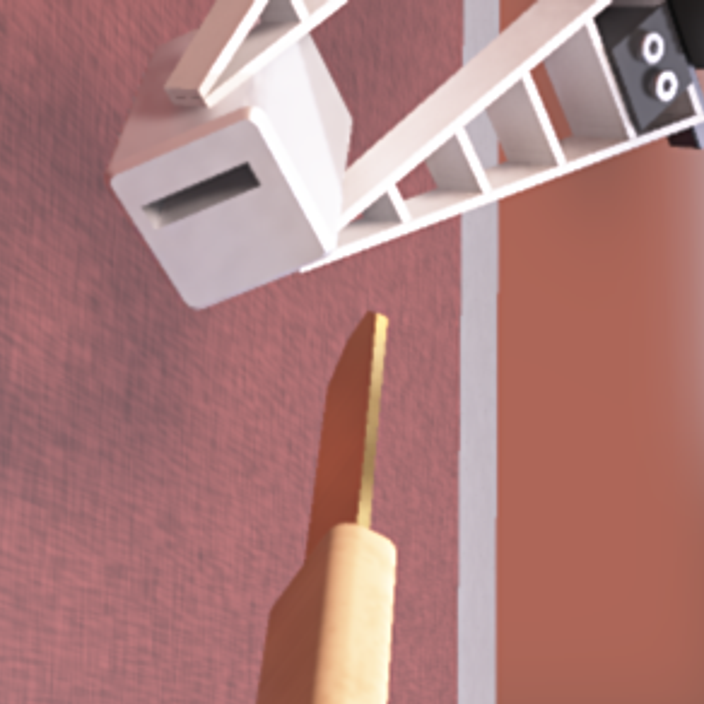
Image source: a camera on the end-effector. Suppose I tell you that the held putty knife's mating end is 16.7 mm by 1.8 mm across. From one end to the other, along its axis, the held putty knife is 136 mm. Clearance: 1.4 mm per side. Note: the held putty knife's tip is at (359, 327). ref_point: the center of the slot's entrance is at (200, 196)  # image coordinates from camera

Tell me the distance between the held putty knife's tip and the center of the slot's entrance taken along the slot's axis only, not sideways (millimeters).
3.8
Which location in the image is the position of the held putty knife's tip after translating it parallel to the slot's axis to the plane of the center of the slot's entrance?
(360, 314)
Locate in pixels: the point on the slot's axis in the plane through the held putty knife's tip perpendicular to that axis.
(197, 207)
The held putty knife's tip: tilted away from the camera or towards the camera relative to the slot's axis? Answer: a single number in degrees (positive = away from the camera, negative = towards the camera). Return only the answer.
0
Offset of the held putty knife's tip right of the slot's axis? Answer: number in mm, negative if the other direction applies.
+28.8
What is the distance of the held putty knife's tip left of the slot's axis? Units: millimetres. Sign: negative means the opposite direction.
-28.8
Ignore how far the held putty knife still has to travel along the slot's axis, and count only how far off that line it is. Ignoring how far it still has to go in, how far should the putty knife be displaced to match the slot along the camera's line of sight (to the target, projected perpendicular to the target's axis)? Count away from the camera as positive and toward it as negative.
-15.1 mm
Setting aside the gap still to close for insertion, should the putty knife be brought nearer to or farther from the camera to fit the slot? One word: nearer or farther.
nearer
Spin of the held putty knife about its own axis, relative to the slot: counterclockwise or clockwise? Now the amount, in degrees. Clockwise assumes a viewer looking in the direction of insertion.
34° counterclockwise
